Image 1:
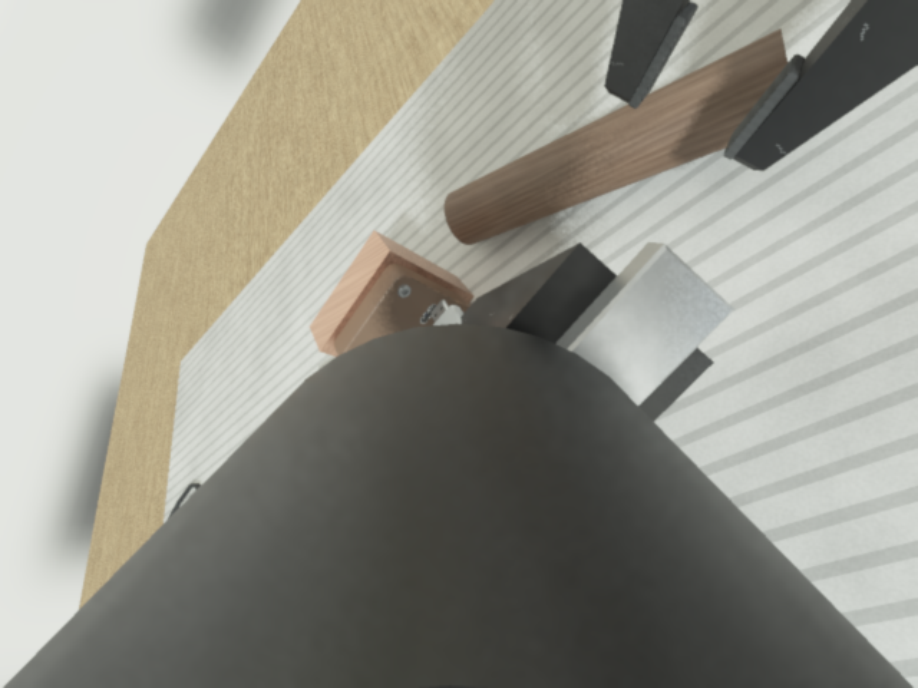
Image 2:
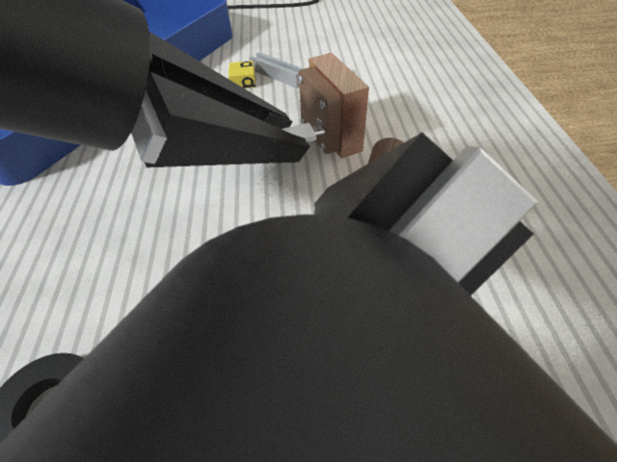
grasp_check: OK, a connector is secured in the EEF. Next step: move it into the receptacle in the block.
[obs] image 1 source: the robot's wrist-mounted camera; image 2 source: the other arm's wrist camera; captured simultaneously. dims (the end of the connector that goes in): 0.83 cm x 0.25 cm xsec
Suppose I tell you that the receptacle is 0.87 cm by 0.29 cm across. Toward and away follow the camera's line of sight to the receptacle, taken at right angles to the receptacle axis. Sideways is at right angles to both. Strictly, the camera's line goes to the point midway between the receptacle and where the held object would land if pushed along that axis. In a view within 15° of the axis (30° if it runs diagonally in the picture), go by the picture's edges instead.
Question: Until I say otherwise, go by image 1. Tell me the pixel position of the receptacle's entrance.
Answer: (428, 313)
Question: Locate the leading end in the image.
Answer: (437, 307)
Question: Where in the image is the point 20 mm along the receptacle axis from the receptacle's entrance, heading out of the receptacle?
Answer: (450, 344)
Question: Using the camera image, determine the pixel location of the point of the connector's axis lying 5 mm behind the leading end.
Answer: (442, 315)
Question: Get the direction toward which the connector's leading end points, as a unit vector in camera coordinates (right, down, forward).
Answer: [-0.39, -0.69, 0.61]
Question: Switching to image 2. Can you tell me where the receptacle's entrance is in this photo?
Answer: (320, 123)
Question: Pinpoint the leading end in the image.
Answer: (322, 128)
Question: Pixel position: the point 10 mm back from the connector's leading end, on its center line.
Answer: (308, 132)
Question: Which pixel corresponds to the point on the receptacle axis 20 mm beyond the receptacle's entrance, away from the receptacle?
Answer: (292, 132)
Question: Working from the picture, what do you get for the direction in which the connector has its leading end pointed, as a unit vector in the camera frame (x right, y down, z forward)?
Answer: [0.95, -0.27, 0.17]
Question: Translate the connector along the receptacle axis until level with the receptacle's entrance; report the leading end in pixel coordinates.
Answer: (323, 128)
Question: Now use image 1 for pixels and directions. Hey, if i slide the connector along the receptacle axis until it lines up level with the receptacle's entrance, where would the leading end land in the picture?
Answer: (437, 306)
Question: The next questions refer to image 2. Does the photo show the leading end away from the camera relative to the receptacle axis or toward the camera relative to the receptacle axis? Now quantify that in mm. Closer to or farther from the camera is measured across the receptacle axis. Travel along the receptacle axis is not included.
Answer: 3 mm toward
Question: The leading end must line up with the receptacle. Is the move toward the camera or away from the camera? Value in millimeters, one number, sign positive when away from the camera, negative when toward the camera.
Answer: 3
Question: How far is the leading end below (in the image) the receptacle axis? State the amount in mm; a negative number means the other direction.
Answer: 4
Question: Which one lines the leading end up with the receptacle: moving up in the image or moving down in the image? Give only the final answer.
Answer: Up
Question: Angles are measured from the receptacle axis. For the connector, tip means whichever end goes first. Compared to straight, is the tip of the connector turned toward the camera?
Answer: Yes
